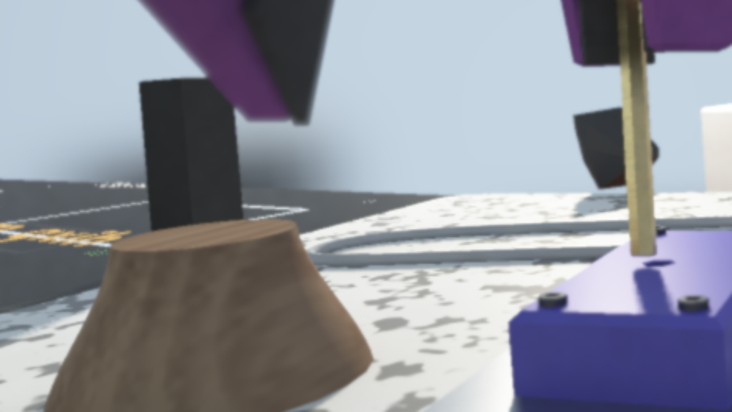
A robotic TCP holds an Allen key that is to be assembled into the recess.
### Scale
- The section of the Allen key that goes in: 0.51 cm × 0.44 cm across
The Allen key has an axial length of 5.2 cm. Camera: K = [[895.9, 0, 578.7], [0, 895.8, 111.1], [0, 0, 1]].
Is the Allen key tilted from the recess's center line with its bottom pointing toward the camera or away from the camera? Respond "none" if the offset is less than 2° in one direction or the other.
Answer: Toward
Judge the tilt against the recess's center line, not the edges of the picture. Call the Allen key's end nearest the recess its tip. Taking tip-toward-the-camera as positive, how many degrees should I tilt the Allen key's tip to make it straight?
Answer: -8 degrees
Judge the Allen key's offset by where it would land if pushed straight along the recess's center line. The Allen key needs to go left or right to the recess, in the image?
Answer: Right
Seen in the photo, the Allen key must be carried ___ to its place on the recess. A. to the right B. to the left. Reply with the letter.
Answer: A
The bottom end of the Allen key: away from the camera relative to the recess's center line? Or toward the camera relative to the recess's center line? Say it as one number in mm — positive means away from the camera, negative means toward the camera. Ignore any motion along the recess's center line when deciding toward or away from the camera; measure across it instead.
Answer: -2.0
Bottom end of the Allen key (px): [643, 256]
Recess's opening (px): [658, 263]
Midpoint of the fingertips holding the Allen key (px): [650, 58]
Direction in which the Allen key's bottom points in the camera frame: [0.05, 0.99, -0.09]
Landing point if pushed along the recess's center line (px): [644, 266]
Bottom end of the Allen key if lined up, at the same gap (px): [658, 253]
